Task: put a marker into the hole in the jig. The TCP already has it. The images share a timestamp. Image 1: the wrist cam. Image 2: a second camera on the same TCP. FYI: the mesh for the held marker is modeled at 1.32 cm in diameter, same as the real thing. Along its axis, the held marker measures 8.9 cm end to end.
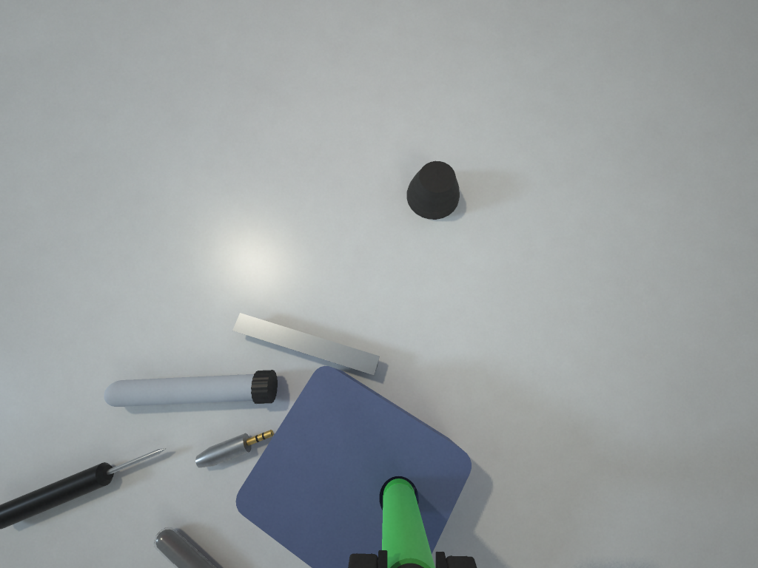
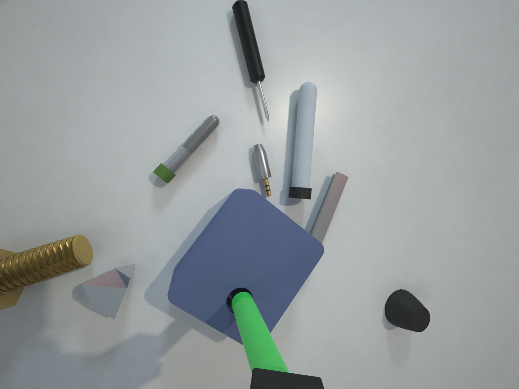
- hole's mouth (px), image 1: [398, 498]
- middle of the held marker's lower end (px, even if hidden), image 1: [398, 495]
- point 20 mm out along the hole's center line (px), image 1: [400, 515]
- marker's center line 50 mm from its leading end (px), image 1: [405, 549]
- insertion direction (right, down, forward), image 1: [0.02, 0.29, 0.96]
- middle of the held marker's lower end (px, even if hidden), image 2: [242, 301]
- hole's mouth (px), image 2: [239, 300]
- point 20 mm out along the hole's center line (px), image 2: [246, 318]
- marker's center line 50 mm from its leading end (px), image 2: [265, 361]
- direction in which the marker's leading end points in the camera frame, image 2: [-0.27, -0.05, 0.96]
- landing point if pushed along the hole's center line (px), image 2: [241, 300]
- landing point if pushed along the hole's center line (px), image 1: [398, 494]

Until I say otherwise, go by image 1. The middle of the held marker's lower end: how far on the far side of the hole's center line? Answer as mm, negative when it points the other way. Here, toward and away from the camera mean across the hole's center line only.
-1
